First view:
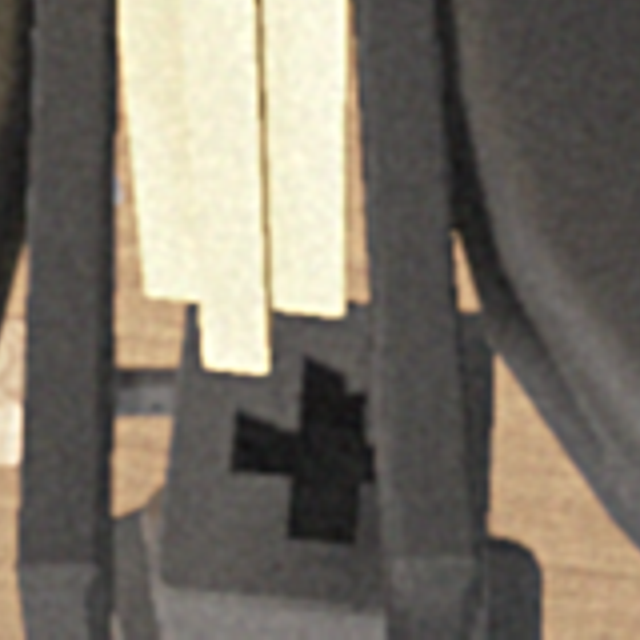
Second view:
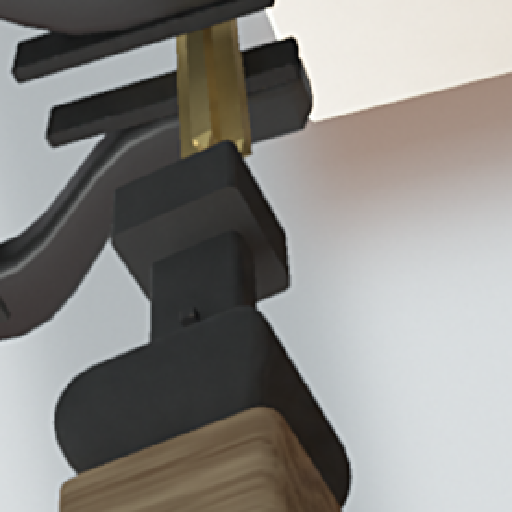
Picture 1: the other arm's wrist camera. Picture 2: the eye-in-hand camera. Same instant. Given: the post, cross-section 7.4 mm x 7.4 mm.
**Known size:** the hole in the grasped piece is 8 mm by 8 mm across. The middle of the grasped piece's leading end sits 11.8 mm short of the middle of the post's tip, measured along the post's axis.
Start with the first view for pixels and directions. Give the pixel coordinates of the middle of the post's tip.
[247, 290]
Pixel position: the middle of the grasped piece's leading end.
[328, 447]
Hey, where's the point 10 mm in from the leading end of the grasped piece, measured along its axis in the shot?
[336, 544]
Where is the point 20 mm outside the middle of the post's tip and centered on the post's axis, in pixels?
[256, 496]
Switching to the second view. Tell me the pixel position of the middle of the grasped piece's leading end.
[201, 214]
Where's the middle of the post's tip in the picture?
[218, 166]
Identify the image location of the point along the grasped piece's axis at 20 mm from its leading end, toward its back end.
[203, 343]
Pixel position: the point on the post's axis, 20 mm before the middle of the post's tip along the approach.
[228, 284]
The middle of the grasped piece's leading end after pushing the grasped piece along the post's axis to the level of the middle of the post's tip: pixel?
[196, 147]
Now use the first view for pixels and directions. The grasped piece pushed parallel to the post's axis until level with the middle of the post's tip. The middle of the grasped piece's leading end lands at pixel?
[328, 320]
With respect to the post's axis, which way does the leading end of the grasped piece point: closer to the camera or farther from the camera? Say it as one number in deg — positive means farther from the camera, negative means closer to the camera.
1
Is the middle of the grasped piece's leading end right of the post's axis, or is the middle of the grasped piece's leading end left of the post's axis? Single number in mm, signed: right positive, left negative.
3.1
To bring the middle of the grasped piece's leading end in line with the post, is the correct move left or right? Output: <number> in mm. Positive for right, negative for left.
-3.1
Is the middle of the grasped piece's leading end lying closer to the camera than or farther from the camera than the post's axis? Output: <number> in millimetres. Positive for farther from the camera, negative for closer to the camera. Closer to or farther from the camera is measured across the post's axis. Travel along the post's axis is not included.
-1.3
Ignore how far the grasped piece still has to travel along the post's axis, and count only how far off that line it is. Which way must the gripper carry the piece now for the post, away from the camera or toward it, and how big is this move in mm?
Away from the camera, 1.3 mm.
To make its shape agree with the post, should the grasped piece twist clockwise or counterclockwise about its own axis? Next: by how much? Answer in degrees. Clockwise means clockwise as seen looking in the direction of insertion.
1 degree counterclockwise
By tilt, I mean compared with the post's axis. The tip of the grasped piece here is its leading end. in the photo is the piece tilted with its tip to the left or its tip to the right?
left
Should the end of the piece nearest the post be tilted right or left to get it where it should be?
right
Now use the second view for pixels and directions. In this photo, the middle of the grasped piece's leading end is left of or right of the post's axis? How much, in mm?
2.1 mm left
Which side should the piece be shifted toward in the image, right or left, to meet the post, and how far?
Right, 2.1 mm
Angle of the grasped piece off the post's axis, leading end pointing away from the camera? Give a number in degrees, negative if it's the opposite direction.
1
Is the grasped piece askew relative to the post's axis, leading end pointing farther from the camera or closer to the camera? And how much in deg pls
1 degree farther
